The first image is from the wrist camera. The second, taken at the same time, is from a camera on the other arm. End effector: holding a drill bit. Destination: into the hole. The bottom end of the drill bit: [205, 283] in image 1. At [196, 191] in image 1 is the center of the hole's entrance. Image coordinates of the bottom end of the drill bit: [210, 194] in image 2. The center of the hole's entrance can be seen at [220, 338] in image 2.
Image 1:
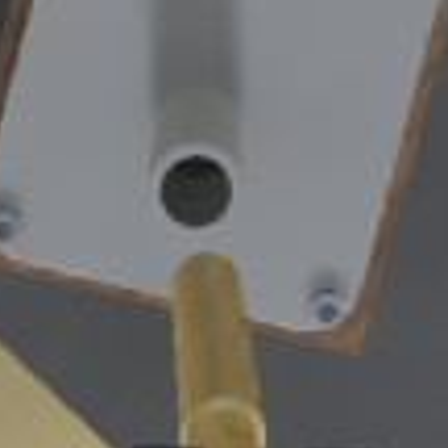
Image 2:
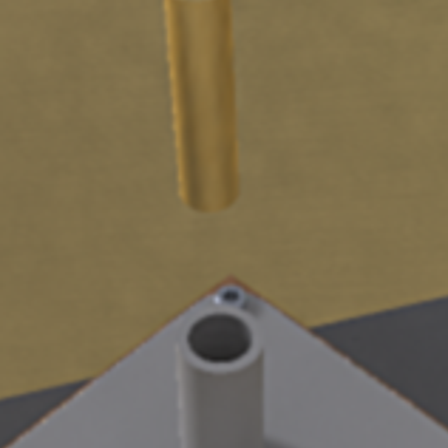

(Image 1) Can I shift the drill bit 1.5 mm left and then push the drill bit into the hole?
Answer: No. Tilt the drill bit's rear end 3° left, pivoting on its leading end. Then make that move, and guide it straight in.

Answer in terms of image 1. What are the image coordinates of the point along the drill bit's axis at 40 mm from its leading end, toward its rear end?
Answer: [221, 421]

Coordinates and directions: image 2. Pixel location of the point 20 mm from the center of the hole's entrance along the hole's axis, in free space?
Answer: [218, 260]

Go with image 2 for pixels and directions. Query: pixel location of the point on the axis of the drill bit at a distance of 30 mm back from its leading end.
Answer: [201, 54]

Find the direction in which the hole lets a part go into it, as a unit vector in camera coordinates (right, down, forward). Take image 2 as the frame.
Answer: [0.04, 0.71, 0.70]

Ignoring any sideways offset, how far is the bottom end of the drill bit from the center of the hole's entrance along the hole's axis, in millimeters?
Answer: 36.6 mm

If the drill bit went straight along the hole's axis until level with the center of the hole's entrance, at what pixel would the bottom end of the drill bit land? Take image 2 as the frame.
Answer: [213, 342]

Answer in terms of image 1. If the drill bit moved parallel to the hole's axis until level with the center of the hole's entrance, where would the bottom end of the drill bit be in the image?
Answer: [205, 194]
